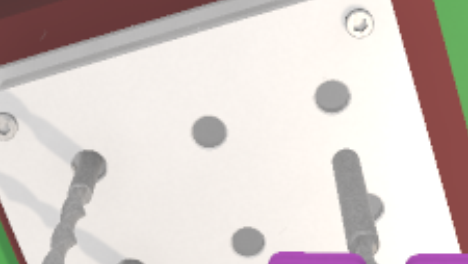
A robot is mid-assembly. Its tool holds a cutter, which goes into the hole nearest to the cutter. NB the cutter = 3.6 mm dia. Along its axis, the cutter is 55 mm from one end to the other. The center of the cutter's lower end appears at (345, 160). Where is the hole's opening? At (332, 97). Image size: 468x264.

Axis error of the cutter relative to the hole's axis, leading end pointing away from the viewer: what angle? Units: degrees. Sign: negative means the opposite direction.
0
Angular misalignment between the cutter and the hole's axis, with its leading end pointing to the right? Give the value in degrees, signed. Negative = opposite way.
0
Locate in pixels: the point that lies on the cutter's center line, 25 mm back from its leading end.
(364, 247)
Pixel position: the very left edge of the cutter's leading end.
(332, 163)
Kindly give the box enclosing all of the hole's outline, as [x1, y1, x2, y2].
[315, 81, 349, 113]
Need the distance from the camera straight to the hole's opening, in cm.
17.4 cm
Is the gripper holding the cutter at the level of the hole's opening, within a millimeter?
No
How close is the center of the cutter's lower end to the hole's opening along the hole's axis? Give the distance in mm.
27 mm
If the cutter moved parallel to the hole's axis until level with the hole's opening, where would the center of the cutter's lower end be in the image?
(332, 93)
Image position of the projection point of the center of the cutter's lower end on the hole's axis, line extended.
(345, 164)
